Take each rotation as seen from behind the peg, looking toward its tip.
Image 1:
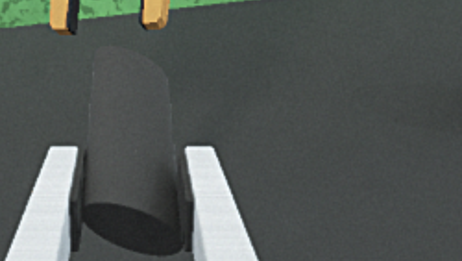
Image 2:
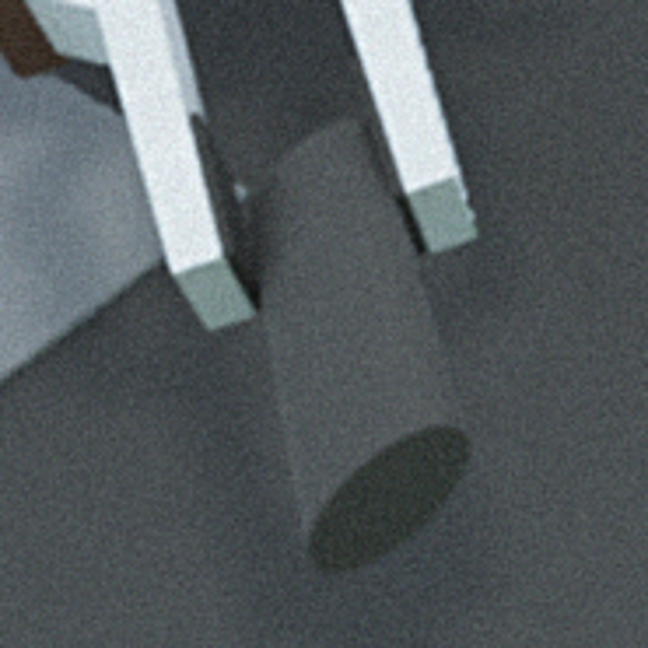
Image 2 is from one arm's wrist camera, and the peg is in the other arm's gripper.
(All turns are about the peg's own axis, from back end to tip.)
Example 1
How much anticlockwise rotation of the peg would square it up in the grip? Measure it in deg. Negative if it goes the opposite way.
+30

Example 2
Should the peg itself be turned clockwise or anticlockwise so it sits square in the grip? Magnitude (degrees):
Anticlockwise, 30°
